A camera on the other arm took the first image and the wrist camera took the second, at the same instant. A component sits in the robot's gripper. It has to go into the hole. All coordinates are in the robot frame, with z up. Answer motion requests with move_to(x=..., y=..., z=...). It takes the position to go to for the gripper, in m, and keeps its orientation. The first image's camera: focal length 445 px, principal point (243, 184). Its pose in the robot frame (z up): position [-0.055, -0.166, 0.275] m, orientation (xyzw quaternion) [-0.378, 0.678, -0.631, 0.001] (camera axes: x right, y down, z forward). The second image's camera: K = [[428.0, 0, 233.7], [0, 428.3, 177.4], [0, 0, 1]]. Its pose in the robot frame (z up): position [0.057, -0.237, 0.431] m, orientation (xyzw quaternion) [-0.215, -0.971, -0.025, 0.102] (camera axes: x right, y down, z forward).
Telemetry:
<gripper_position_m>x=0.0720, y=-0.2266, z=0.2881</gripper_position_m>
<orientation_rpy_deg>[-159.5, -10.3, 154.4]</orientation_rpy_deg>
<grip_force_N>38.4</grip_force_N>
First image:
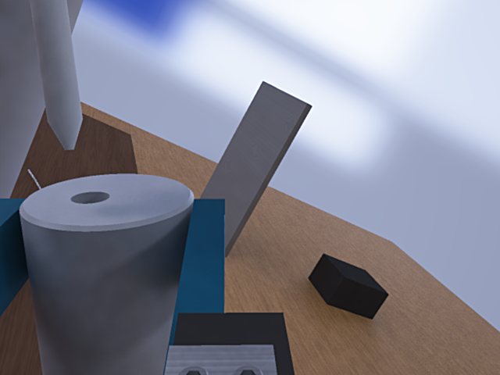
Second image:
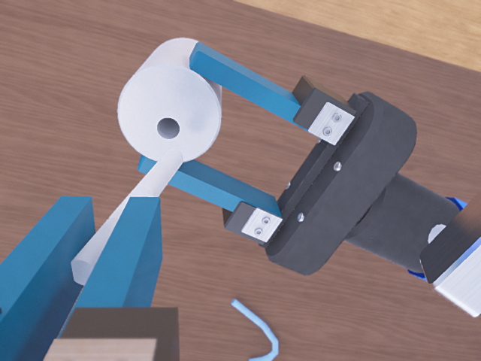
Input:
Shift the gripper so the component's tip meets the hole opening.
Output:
move_to(x=0.0706, y=-0.2389, z=0.2751)
